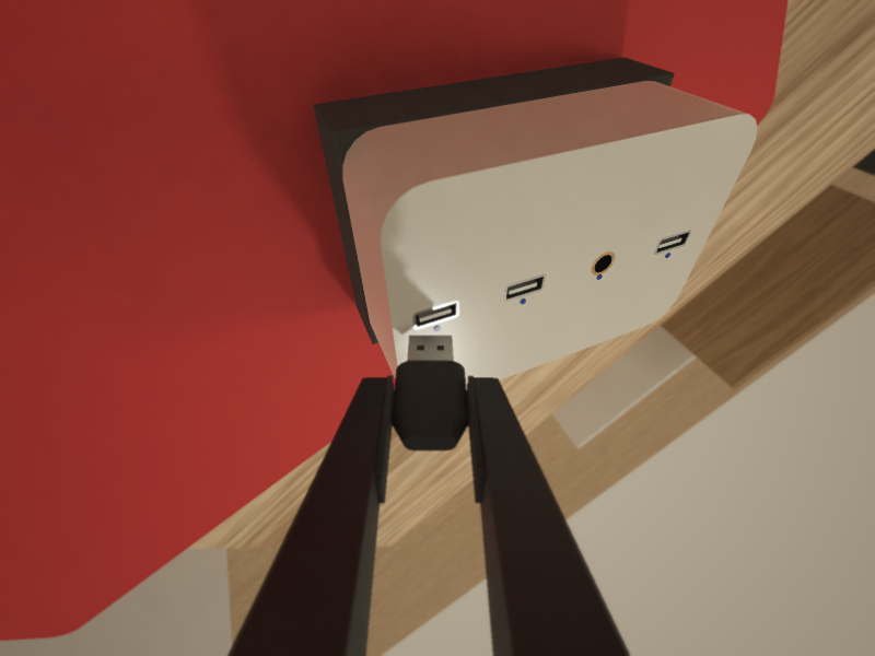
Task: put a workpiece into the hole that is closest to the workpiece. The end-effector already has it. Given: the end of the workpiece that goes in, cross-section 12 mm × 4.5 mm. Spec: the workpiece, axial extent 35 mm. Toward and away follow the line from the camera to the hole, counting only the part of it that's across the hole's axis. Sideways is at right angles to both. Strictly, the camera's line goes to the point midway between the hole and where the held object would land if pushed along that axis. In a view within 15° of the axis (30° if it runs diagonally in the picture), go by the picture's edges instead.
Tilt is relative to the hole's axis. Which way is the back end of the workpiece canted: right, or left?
It's canted left.
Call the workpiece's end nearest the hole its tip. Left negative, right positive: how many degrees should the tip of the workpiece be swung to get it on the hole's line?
-18°
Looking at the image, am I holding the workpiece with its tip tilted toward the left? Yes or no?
No
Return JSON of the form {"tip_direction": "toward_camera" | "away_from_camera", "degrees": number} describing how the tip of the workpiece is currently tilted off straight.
{"tip_direction": "away_from_camera", "degrees": 15}
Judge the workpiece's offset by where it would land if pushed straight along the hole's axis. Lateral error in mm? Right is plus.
-5.1 mm
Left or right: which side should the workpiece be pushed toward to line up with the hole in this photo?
right
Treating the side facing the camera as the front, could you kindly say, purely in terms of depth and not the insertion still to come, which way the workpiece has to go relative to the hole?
Toward the front
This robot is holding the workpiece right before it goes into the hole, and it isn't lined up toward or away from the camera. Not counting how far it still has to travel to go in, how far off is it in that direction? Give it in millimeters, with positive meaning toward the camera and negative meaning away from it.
-3.0 mm
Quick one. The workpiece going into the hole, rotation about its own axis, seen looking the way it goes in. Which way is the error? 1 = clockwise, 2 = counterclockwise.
1
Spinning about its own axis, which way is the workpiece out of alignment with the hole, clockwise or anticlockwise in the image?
It's out clockwise.
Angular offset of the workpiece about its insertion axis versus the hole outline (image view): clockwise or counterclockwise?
clockwise
